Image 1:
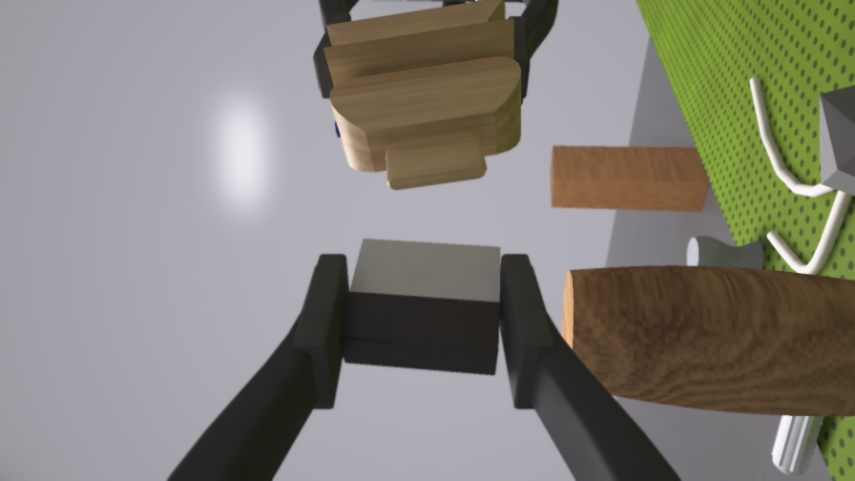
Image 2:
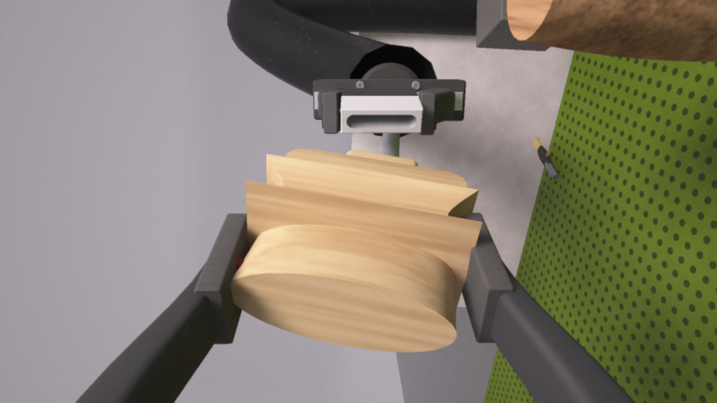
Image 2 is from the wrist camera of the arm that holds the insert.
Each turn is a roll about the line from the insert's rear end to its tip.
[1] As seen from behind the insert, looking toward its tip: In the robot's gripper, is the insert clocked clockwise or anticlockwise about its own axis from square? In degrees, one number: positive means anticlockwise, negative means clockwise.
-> -6

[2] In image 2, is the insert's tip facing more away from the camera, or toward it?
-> away
